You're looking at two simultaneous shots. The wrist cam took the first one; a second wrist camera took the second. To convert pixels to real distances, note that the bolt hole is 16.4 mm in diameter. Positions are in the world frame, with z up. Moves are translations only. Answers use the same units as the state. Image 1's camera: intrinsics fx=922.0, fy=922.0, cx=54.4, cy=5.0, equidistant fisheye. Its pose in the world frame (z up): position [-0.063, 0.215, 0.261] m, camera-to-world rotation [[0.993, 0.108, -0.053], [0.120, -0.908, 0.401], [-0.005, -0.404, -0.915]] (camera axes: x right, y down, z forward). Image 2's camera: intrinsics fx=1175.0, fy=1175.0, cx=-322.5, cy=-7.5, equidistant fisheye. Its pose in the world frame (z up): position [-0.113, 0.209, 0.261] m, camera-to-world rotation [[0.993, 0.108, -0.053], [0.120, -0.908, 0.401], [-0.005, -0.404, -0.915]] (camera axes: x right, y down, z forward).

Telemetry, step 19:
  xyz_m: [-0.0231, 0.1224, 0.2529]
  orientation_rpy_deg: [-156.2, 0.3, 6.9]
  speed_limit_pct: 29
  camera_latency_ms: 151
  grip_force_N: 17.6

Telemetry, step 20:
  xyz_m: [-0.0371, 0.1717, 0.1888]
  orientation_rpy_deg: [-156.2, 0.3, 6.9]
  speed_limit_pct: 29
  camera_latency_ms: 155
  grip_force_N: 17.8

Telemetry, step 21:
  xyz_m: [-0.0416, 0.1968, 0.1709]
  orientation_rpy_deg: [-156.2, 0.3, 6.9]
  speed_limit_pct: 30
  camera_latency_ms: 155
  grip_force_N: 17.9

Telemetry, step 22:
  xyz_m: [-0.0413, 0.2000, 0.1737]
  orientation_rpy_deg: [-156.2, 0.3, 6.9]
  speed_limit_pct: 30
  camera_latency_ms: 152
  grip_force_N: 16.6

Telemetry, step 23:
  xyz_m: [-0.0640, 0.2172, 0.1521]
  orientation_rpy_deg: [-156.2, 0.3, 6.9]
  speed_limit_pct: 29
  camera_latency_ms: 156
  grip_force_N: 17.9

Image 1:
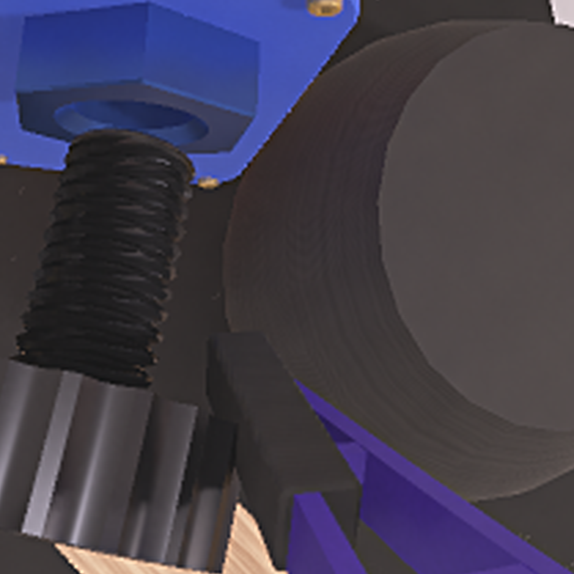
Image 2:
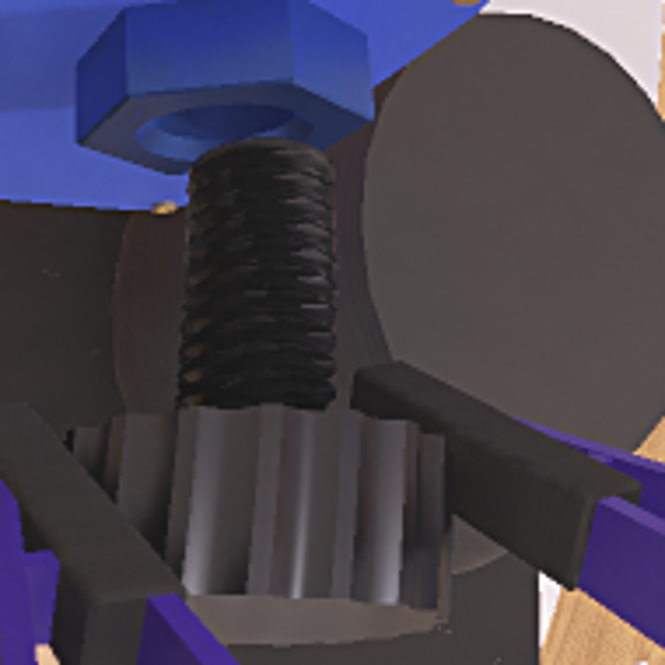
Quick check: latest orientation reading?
[-156.2, 0.3, 6.9]
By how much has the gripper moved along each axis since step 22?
[-0.0227, 0.0172, -0.0216]
